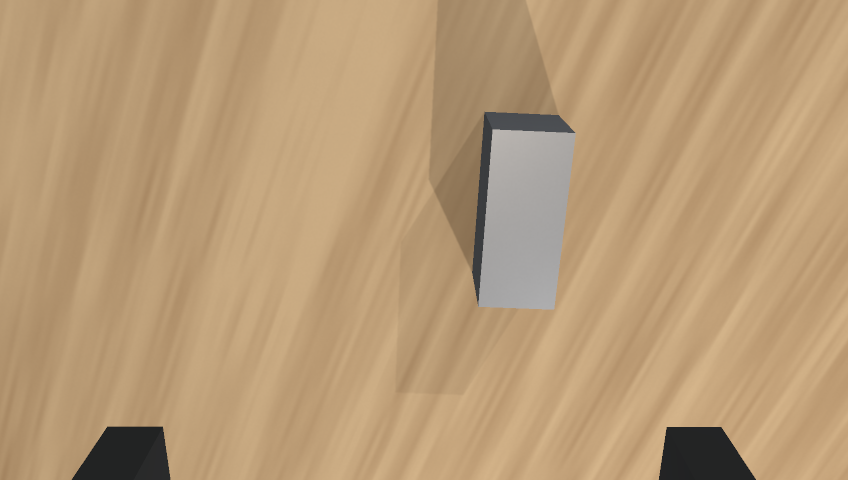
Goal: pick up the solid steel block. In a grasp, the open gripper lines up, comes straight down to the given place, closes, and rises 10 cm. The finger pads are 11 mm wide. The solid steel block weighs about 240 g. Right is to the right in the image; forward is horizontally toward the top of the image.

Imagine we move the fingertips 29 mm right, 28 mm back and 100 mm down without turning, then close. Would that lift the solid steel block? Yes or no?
No

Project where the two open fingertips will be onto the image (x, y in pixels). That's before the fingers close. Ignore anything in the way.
[376, 325] and [642, 325]

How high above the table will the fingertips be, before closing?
14 mm

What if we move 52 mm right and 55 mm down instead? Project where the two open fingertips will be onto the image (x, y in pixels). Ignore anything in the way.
[457, 306] and [801, 307]

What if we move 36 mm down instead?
[221, 347] and [609, 348]

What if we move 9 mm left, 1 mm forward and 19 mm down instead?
[154, 386] and [587, 387]

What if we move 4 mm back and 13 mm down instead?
[194, 426] and [635, 426]
